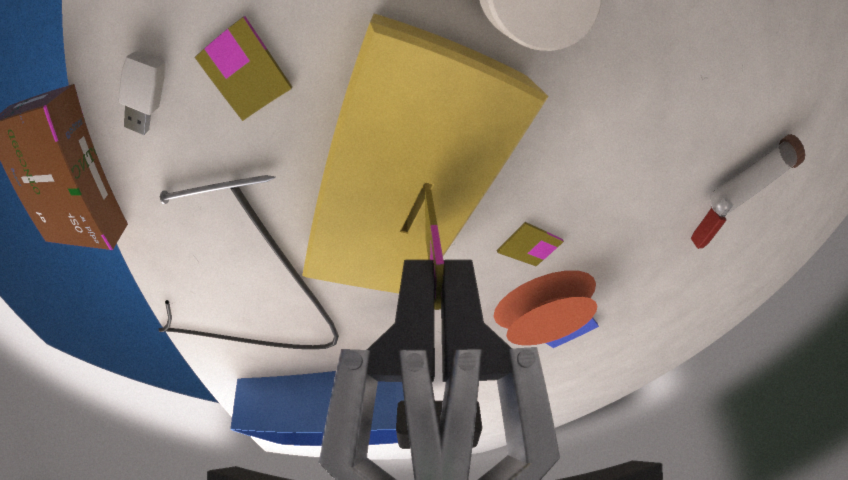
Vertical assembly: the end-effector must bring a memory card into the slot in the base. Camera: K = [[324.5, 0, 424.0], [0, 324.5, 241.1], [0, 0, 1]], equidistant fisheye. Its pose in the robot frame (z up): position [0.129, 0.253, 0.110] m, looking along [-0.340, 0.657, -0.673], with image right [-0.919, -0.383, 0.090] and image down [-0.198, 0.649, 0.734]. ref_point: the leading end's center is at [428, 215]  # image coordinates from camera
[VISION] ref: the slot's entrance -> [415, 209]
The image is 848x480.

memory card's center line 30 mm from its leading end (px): [438, 283]
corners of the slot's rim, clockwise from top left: [425, 182], [432, 185], [407, 233], [400, 231]
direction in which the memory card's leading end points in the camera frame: [-0.09, -0.73, 0.68]
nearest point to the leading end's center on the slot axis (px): [416, 216]
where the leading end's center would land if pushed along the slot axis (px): [427, 209]
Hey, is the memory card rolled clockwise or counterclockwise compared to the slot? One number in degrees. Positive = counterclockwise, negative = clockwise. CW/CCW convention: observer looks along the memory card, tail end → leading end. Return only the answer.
23.2
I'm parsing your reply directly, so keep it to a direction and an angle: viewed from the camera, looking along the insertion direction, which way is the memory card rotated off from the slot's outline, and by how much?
counterclockwise 23.2°
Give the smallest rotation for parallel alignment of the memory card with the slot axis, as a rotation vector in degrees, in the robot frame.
[0, 0, 0]
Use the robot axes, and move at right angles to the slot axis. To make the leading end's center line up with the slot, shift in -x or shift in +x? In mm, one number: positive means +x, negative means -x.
3.8
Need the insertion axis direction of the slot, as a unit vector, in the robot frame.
[0.00, 0.00, -1.00]
